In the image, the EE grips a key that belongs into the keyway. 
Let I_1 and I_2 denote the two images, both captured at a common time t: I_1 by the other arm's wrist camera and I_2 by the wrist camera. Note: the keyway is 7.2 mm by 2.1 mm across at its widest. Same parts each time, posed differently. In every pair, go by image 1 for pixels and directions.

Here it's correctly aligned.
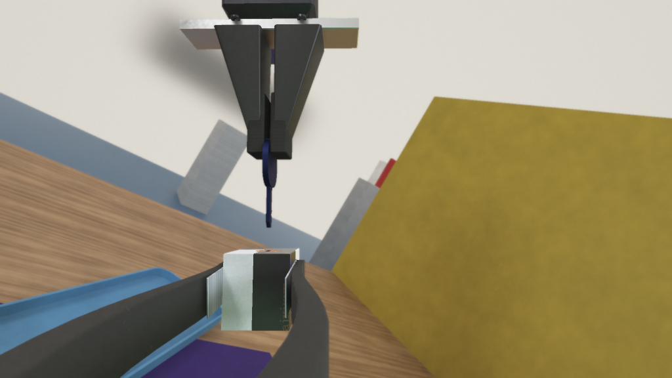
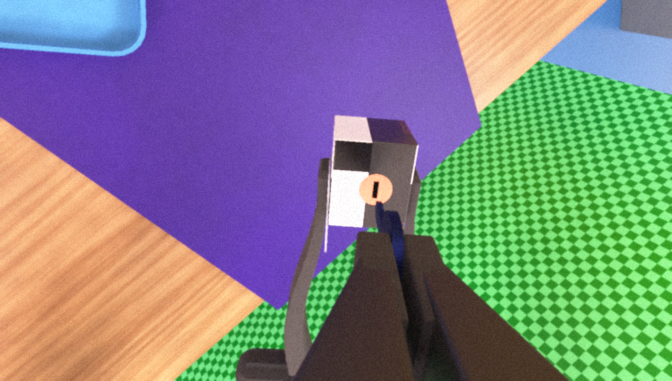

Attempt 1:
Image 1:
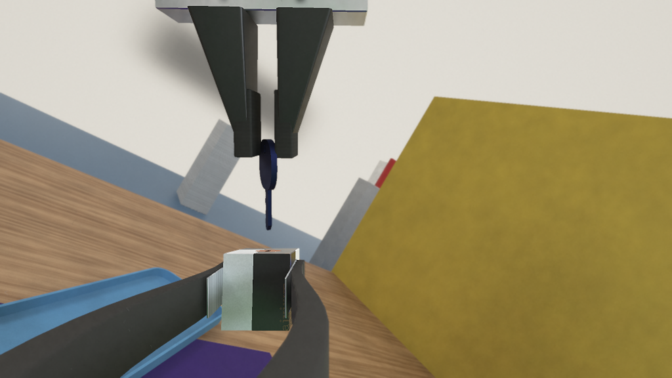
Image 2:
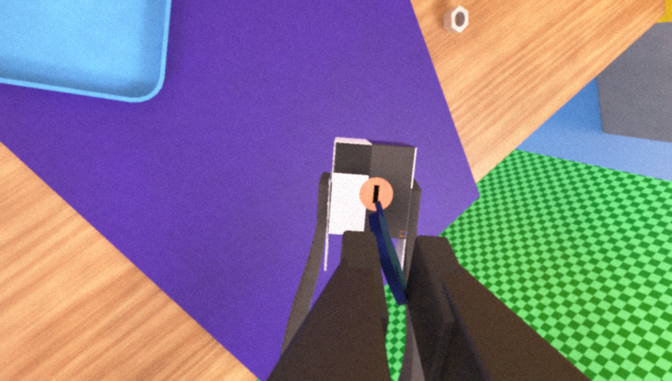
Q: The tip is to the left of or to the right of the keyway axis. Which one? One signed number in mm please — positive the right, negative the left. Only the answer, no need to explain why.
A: -0.2

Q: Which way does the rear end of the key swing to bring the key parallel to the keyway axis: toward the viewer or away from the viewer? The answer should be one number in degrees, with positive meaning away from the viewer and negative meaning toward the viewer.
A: +15

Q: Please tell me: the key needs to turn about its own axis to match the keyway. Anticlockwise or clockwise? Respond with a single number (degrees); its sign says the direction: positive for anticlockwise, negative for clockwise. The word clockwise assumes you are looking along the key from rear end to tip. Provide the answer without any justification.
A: -26

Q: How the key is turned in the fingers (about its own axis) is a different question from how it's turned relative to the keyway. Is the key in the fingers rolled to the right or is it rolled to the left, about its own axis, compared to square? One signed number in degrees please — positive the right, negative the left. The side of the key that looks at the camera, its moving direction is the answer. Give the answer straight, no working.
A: +26
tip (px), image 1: x=268, y=229
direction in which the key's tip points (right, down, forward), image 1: [-0.02, 0.99, 0.16]

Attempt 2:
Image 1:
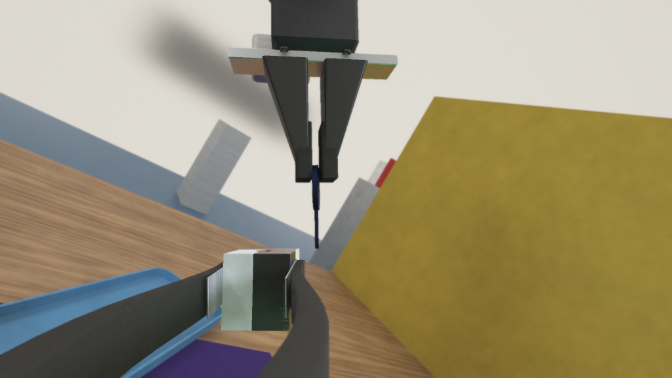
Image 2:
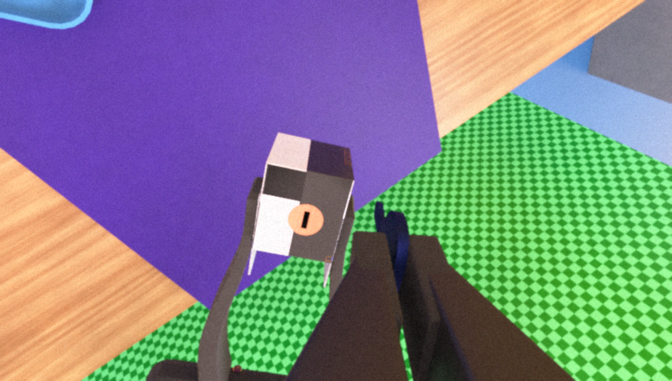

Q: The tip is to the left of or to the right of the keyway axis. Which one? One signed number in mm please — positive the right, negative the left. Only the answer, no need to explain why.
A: +25.5

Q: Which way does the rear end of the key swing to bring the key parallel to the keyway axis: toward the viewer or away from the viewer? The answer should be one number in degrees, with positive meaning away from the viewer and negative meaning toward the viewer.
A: 0

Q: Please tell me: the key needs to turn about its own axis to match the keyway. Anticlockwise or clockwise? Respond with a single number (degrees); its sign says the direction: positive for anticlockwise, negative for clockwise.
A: -1

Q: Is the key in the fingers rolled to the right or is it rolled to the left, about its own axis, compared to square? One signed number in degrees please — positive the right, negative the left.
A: -8
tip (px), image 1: x=317, y=248
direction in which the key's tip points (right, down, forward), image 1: [0.02, 0.99, -0.10]

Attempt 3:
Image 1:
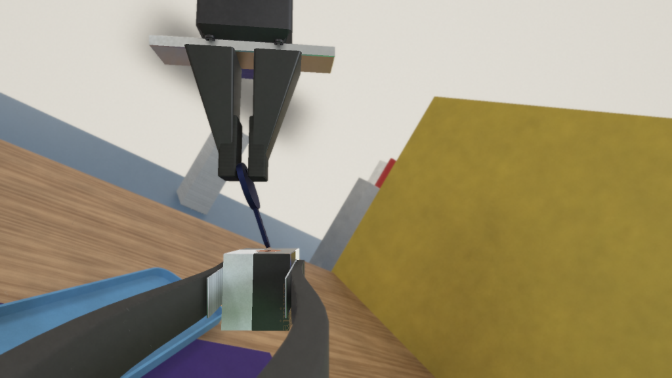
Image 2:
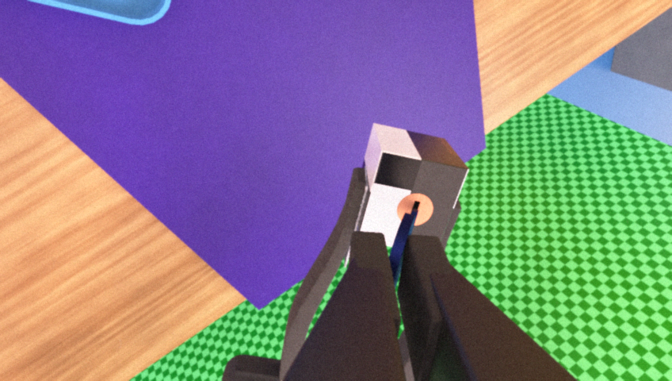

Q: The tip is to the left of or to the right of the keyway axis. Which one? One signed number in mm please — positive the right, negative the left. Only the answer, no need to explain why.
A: 0.0

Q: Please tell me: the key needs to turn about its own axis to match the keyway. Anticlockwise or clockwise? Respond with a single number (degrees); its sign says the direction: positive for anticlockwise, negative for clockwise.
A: -3

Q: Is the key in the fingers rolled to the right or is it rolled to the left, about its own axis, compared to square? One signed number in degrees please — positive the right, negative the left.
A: -5
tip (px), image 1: x=268, y=247
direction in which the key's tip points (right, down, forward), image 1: [0.33, 0.94, -0.09]

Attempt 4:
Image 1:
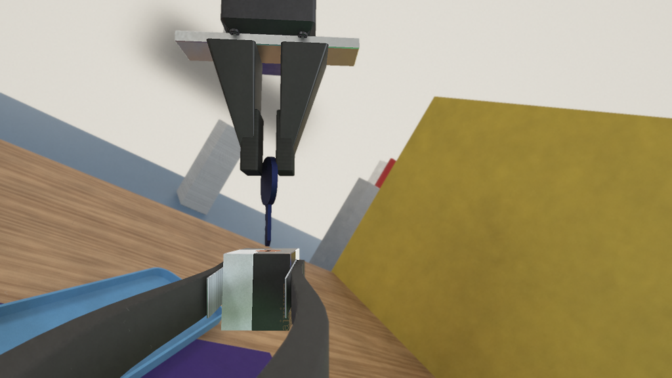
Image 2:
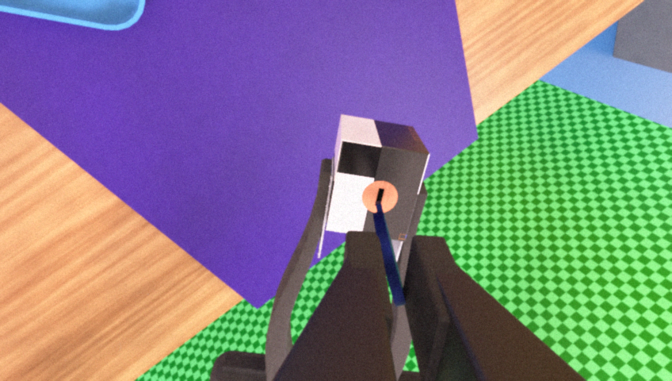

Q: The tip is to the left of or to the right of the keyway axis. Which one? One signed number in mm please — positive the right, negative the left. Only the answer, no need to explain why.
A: -0.6

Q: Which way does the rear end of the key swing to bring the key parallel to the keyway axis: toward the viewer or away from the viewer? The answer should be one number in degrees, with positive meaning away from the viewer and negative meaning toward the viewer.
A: 0

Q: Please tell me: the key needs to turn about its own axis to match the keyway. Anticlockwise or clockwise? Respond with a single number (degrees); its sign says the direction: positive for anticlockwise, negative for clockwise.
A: -26

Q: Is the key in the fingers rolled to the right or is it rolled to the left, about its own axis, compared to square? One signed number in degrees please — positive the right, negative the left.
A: +20
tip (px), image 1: x=267, y=246
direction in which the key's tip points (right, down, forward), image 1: [0.00, 1.00, -0.10]

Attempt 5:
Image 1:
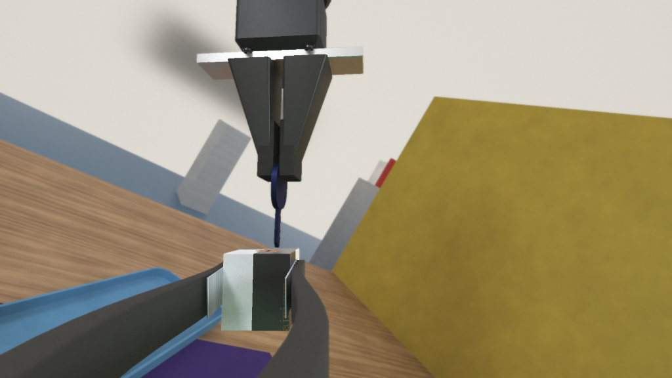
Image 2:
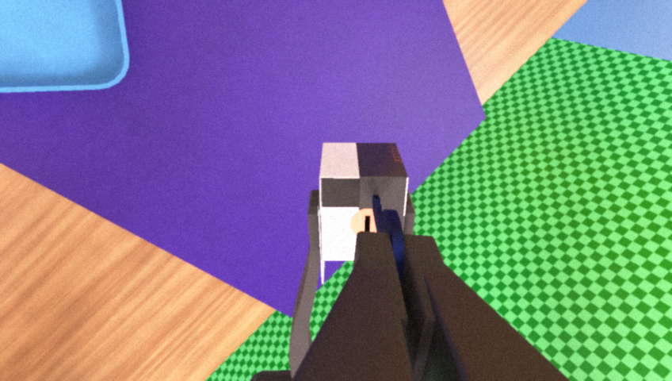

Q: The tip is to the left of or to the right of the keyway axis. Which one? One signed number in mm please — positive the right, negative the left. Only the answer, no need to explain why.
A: +4.4

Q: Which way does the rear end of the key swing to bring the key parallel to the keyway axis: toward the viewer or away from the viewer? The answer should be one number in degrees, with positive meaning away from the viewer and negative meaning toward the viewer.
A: +2

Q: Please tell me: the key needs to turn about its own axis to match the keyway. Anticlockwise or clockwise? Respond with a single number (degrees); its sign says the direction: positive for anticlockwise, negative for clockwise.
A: +4

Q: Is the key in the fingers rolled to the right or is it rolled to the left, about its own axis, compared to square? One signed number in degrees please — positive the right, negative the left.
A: 0
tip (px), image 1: x=277, y=247
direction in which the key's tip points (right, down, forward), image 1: [-0.03, 1.00, -0.07]
